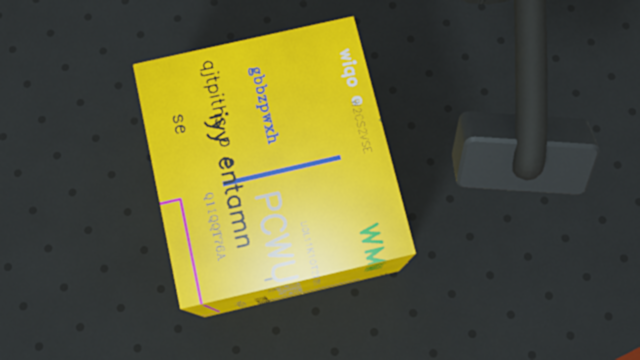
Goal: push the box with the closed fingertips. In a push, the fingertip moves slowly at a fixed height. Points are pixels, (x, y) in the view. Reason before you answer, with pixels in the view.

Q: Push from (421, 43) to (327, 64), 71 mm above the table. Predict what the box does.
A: Center of mass: (275, 174)
Looking along the push, its line passes 42 mm right of the center of mass.
Pushing on the right turns it counterclockwise.
Answer: It slides, and turns counterclockwise by about 15° (seen from above).
